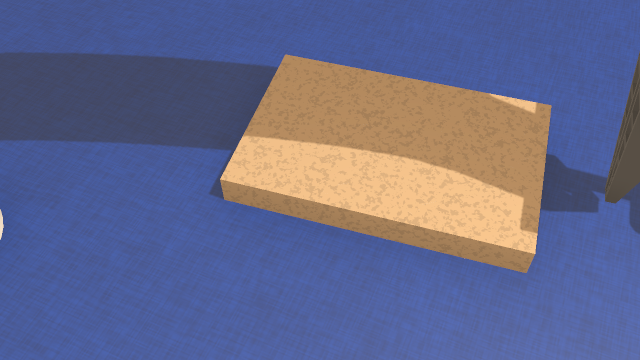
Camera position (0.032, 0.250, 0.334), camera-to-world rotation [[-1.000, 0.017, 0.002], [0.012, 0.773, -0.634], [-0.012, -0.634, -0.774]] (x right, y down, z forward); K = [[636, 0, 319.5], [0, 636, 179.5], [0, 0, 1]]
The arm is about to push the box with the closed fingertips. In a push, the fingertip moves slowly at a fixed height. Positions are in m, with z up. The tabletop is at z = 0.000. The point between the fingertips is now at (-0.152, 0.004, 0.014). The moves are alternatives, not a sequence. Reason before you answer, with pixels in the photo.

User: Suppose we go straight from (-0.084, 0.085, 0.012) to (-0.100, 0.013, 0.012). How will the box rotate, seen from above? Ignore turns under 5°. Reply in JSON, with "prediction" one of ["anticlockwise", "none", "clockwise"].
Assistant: Center of mass: (392, 151)
Path: (530, 313) to (530, 209)
Looking along the push, its line passes 0.092 m right of the center of mass.
Pushing on the right turns it counterclockwise.
Answer: {"prediction": "anticlockwise"}

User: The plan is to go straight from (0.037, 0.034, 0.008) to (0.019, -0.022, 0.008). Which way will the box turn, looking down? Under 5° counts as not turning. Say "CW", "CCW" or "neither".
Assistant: Center of mass: (392, 151)
Path: (313, 244) to (339, 174)
Looking along the push, its line passes 0.029 m left of the center of mass.
Pushing on the left turns it clockwise.
Answer: CW
